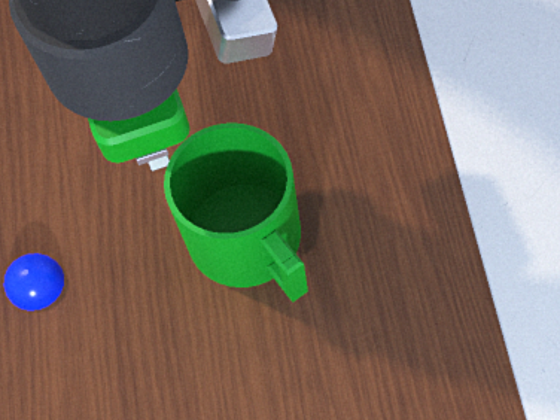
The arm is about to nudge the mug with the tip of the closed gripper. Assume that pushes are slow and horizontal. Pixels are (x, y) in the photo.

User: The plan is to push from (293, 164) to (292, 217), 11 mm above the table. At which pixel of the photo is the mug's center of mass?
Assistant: (243, 219)

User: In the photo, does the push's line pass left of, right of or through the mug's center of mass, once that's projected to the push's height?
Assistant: Right of it

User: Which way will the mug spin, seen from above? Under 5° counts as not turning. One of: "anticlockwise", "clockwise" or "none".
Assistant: clockwise
